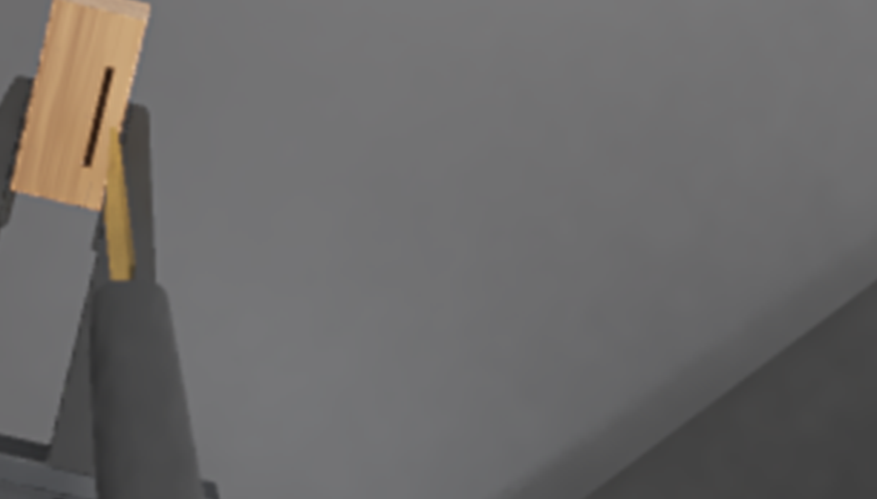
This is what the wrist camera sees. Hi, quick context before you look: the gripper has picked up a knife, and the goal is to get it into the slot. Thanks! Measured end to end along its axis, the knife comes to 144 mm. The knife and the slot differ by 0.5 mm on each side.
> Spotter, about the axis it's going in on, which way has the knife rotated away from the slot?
Counterclockwise
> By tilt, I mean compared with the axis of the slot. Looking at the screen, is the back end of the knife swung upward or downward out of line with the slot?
downward
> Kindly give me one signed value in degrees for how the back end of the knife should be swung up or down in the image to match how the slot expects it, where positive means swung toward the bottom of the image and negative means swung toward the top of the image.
-13°
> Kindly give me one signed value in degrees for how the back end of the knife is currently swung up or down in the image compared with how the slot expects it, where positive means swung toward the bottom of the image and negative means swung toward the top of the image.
+13°
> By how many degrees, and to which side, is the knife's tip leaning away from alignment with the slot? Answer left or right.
6 degrees, left
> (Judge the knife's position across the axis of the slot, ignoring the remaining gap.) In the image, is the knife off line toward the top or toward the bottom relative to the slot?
Toward the bottom
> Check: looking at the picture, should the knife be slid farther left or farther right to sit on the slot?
Farther left
